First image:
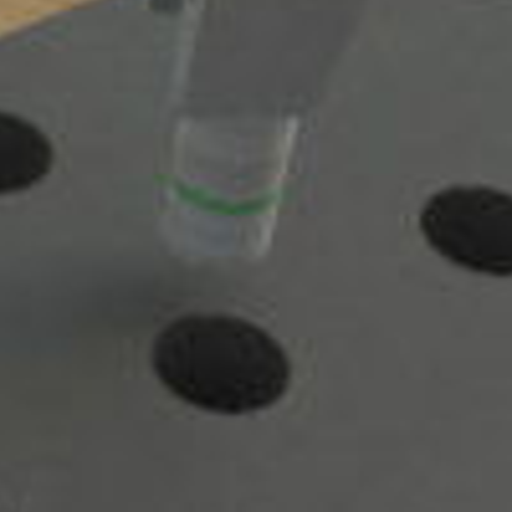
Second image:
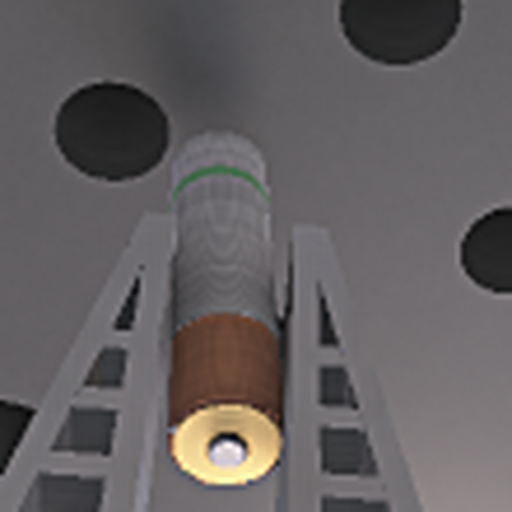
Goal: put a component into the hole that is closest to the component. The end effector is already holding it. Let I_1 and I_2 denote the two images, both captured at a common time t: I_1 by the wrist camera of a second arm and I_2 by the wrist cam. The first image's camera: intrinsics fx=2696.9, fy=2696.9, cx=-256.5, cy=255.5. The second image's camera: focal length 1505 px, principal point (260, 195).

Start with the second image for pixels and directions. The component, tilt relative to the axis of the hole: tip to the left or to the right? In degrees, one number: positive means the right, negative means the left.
-2

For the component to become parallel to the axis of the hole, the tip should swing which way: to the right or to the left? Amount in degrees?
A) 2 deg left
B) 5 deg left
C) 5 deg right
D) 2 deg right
D

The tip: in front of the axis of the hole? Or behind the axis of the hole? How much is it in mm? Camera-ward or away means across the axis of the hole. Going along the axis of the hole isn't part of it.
behind, 0.5 mm
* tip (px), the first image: (213, 237)
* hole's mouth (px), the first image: (220, 362)
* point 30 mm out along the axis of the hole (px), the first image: (279, 120)
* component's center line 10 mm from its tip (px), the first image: (230, 157)
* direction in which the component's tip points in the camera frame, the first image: [-0.05, 0.76, 0.65]
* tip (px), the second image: (218, 169)
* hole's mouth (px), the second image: (112, 132)
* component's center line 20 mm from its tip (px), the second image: (221, 278)
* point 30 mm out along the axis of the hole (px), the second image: (86, 295)
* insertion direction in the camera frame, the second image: [0.00, -0.56, 0.83]
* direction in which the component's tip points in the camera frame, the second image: [-0.04, -0.57, 0.82]
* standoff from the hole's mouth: 4.7 mm
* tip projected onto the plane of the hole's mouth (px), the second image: (219, 147)
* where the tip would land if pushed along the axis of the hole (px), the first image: (205, 273)
